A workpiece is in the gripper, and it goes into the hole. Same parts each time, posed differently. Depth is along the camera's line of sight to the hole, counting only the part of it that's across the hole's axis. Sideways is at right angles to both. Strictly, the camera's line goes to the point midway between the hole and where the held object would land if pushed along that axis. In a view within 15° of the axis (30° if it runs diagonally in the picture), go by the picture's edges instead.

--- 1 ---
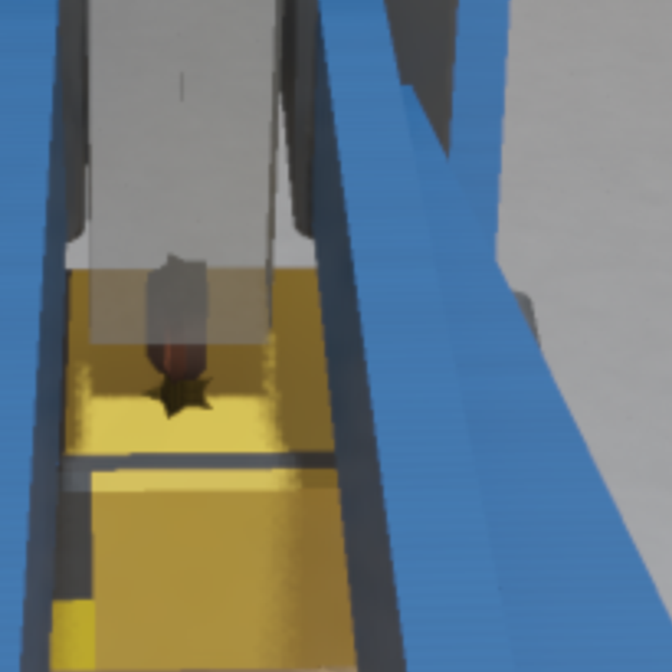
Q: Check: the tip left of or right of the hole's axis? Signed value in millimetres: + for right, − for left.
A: -0.1

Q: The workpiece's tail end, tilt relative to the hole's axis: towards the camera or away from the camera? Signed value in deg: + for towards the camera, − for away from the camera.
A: 0

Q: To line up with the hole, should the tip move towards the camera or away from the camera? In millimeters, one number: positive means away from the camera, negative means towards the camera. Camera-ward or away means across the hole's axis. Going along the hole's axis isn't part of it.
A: -1.5

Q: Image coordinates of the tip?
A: (179, 371)

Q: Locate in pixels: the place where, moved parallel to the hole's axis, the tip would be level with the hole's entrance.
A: (179, 378)

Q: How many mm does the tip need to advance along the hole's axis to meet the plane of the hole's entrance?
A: 0.5 mm

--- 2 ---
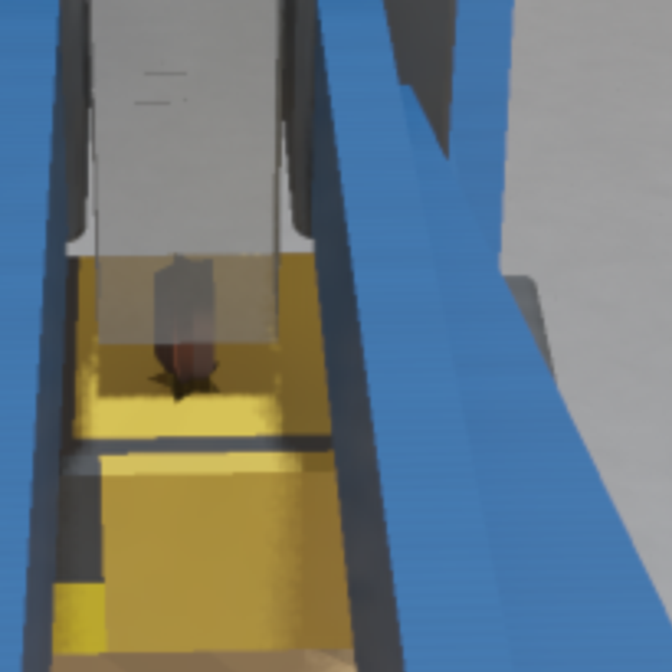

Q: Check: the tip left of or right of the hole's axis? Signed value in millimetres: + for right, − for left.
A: 0.0

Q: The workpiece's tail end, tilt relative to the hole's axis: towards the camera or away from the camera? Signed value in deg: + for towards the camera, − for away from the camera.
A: 0

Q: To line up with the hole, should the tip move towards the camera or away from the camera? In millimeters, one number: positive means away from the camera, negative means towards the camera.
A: 0.0

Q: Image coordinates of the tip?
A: (187, 371)

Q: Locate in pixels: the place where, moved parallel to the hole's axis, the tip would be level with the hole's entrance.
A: (187, 378)

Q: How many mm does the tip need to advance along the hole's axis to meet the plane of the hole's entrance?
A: 0.6 mm

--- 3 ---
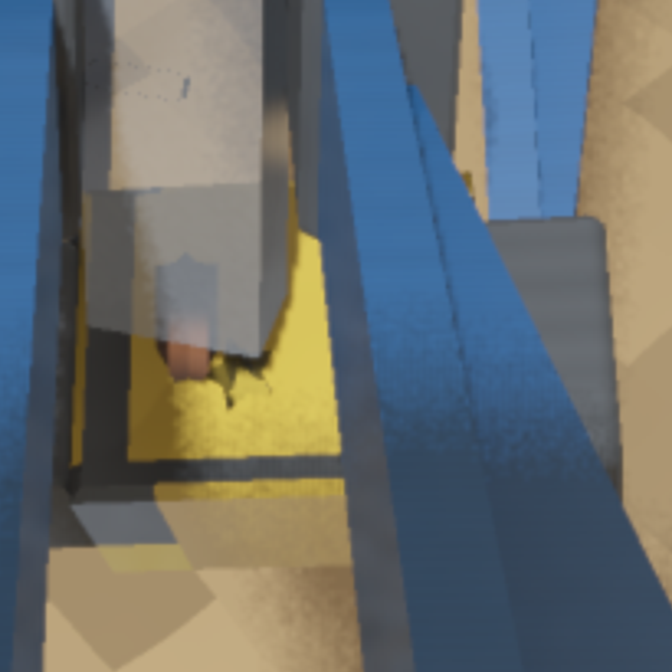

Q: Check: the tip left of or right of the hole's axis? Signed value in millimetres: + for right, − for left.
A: -3.0

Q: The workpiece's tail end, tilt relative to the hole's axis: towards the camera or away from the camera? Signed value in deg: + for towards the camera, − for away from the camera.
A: -25

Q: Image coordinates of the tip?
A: (187, 371)

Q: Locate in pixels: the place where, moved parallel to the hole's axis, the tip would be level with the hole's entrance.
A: (190, 376)

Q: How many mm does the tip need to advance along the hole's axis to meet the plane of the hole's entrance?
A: 1.1 mm

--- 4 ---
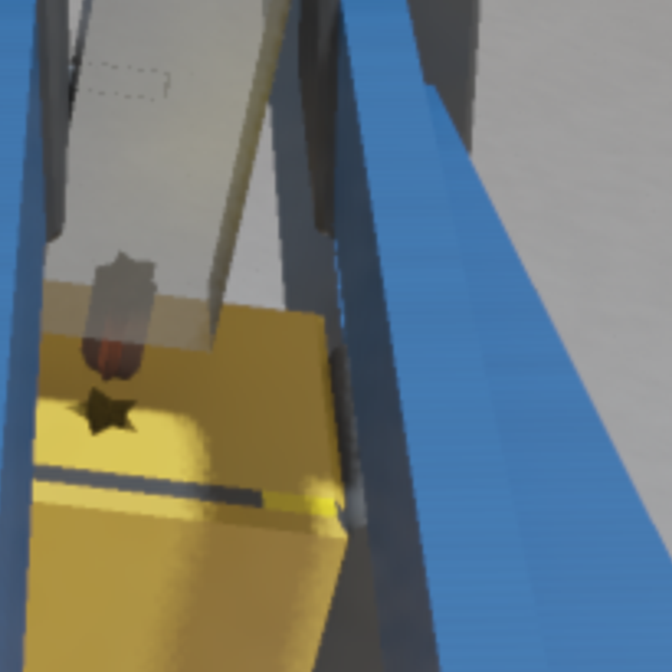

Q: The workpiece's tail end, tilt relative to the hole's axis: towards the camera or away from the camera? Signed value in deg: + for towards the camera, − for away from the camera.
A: 0

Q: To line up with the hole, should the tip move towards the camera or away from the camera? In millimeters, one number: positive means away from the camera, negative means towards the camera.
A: -2.1

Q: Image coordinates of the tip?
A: (109, 370)

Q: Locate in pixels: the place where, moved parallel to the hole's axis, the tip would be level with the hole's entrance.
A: (105, 390)

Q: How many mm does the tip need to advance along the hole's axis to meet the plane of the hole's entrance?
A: 1.7 mm

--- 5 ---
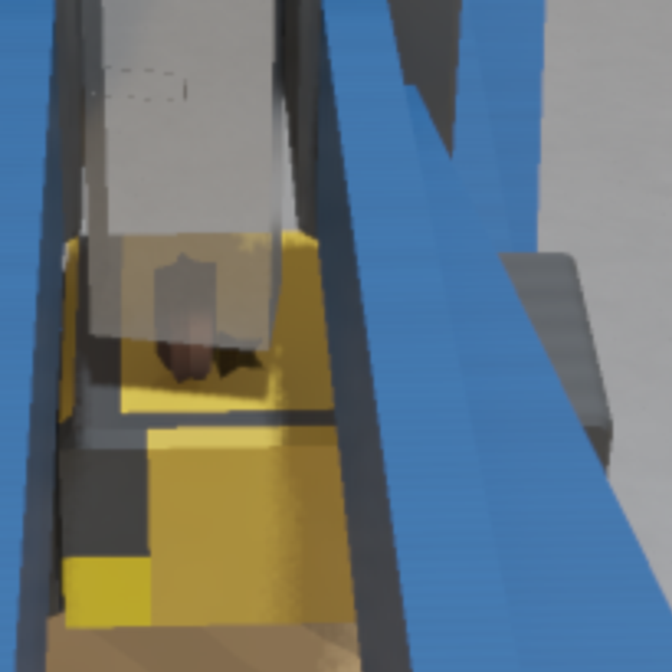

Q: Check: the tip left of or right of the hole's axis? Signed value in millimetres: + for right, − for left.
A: -2.9

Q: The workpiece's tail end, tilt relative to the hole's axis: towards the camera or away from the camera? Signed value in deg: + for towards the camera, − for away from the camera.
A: 0

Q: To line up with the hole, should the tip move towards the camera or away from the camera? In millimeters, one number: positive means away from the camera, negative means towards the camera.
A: 1.9

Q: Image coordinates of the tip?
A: (187, 371)

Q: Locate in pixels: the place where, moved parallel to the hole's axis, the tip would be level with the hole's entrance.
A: (187, 373)

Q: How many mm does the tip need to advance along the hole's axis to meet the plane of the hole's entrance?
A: 0.2 mm

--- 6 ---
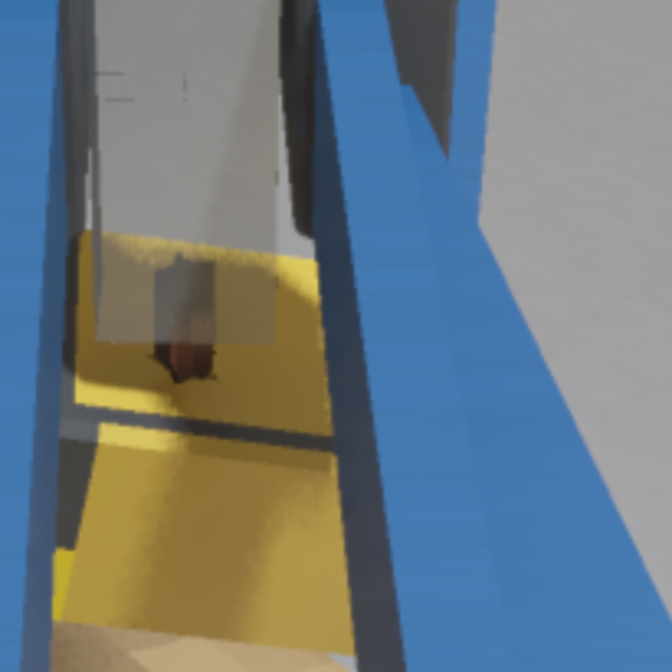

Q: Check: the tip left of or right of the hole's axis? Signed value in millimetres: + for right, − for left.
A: 0.3

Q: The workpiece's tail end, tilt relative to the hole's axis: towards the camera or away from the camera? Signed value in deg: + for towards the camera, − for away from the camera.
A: 2

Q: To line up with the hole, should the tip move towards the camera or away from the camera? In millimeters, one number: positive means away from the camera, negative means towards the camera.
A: 1.7

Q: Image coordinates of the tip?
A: (187, 371)

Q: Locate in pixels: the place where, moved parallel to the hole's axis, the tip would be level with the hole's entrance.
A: (186, 378)

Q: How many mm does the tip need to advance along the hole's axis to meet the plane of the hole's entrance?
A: 0.6 mm

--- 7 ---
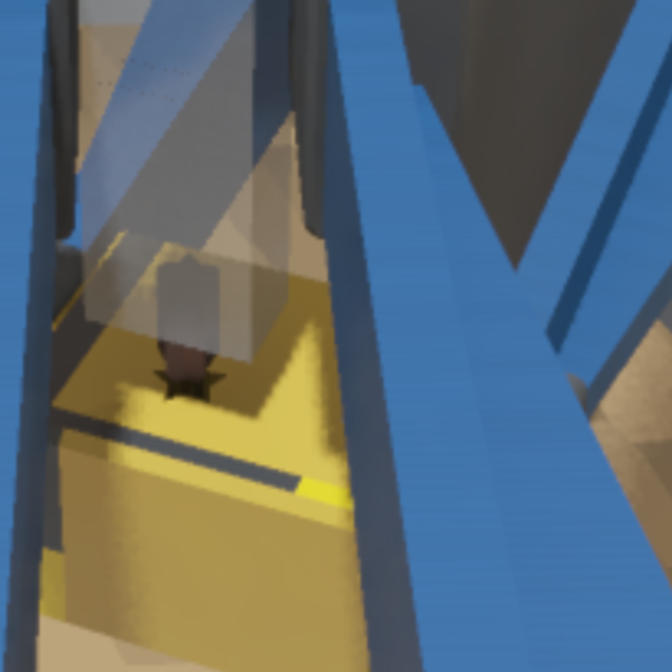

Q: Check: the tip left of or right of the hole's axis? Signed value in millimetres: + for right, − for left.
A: -0.1

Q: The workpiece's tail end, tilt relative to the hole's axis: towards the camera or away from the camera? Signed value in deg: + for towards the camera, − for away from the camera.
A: 0

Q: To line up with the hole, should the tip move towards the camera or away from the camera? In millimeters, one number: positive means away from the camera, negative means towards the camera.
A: 0.0

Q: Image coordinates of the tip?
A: (187, 371)

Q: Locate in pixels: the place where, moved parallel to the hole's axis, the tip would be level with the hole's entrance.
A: (187, 381)

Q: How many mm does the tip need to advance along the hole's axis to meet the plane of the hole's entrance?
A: 0.8 mm

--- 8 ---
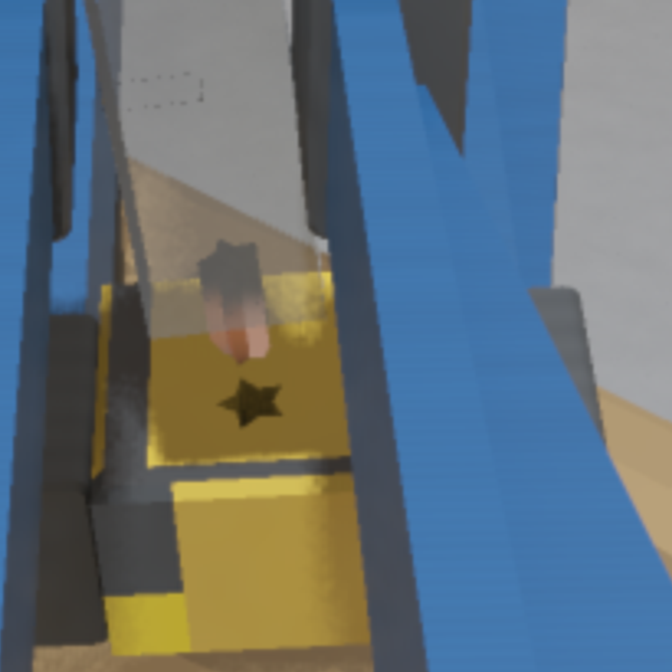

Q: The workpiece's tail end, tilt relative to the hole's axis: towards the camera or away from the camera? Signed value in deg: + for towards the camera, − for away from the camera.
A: 0

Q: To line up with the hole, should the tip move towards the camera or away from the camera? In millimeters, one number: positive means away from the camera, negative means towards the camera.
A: 5.9

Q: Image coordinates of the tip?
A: (245, 350)

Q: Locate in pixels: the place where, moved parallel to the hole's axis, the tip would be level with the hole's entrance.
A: (255, 466)

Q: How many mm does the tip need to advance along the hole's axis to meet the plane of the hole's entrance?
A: 10.5 mm
